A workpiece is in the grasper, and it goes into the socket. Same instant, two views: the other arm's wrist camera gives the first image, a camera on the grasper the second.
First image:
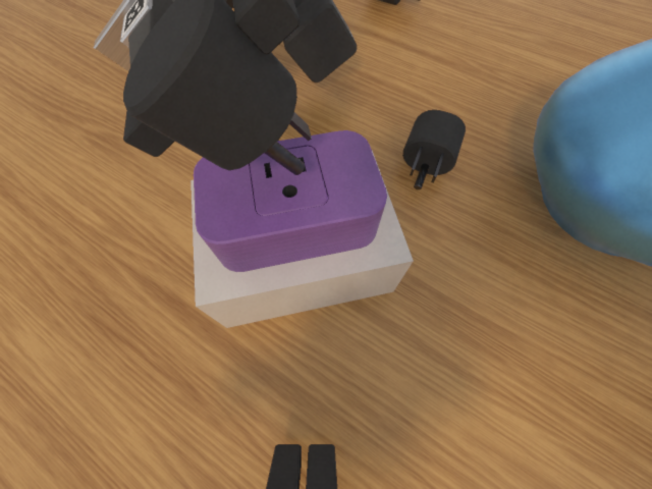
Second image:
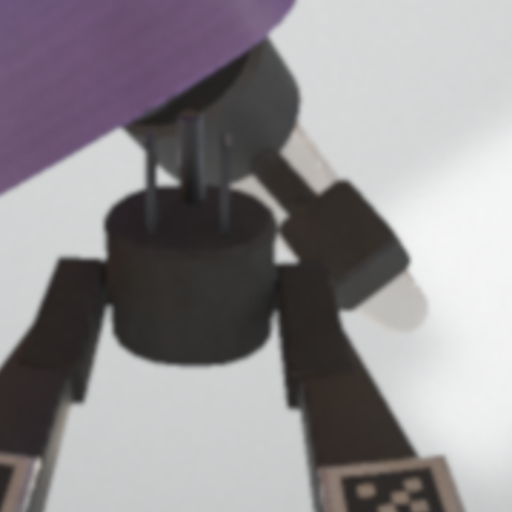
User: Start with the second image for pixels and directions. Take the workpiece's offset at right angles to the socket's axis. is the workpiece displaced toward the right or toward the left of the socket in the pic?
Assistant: toward the right

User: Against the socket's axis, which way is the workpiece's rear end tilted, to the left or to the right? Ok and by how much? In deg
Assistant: left, 33 deg

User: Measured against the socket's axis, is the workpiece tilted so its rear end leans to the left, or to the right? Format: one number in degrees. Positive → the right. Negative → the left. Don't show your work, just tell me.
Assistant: -33

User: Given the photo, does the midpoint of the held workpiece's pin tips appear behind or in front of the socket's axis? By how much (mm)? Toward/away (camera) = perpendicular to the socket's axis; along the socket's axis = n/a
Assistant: behind, 0.2 mm
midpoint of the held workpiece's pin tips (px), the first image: [296, 155]
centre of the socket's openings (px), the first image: [287, 178]
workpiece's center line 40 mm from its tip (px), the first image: [185, 67]
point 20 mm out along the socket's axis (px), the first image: [279, 137]
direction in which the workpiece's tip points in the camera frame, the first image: [0.56, 0.28, 0.78]
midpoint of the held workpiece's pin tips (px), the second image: [188, 126]
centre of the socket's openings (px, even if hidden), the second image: [126, 87]
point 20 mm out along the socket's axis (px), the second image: [193, 172]
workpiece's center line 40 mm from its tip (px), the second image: [191, 305]
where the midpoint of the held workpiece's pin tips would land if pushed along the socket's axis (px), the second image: [147, 71]
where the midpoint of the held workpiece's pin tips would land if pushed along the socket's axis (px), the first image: [299, 179]
